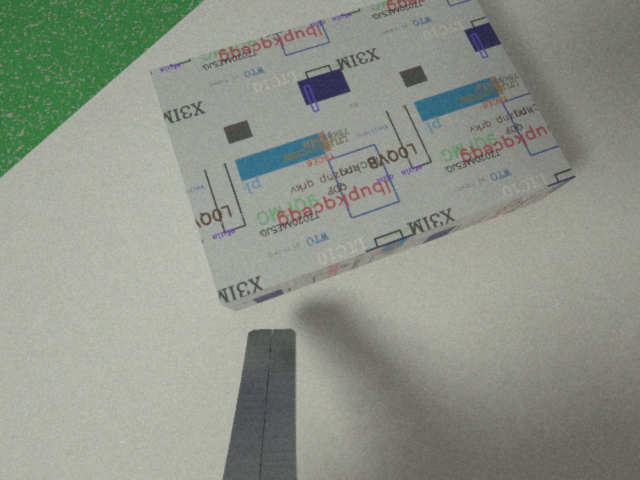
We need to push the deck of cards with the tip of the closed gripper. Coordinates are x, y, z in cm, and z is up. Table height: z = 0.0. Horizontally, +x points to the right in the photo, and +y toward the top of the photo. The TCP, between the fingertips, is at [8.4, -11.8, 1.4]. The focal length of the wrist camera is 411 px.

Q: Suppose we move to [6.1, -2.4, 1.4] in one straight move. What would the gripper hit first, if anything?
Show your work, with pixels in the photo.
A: Path of the gripper's tip: [273, 334] to [206, 20]
Height above the table: 1.4 cm to 1.4 cm
After 0.9 cm, a finger hits the deck of cards at [247, 295].
Answer: The deck of cards

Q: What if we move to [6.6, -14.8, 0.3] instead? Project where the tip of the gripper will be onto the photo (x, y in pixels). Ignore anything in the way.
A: [203, 459]
